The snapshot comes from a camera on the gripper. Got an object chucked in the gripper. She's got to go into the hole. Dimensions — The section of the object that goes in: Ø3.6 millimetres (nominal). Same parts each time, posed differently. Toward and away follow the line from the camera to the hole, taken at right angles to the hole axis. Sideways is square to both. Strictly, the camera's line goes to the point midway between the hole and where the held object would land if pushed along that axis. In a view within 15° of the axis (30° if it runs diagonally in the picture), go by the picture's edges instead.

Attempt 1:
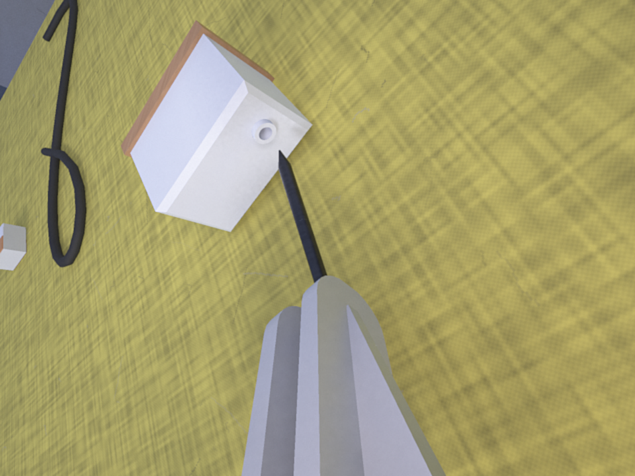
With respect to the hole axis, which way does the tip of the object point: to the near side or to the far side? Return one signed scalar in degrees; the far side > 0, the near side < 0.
-9
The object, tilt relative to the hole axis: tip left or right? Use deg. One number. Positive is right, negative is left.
17
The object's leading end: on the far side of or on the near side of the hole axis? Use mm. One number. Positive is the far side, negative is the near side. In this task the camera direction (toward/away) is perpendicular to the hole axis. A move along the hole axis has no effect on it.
0
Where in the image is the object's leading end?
(279, 150)
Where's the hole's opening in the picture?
(265, 133)

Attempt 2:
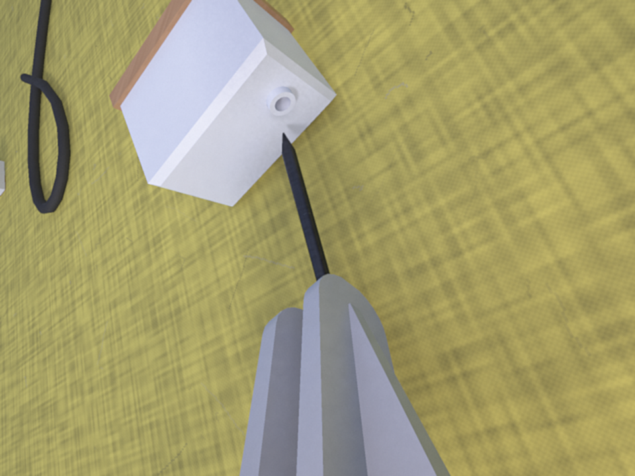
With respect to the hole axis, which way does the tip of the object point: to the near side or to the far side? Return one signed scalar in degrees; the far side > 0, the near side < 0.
-12
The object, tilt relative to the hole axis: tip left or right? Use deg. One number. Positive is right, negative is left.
15
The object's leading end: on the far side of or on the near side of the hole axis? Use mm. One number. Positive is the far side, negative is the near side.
8
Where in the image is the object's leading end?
(283, 133)
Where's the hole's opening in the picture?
(282, 104)

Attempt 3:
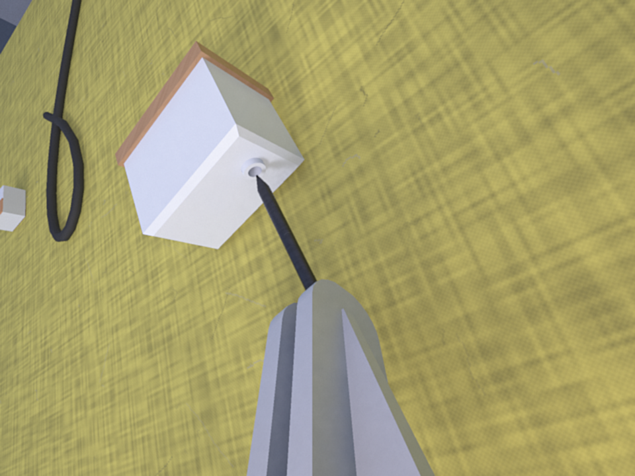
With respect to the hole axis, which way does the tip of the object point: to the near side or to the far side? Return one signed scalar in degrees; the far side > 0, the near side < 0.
0
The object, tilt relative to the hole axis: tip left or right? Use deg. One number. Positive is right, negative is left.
0
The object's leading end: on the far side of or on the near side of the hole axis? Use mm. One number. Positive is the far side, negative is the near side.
0
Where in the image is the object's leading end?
(256, 175)
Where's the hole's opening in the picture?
(254, 171)
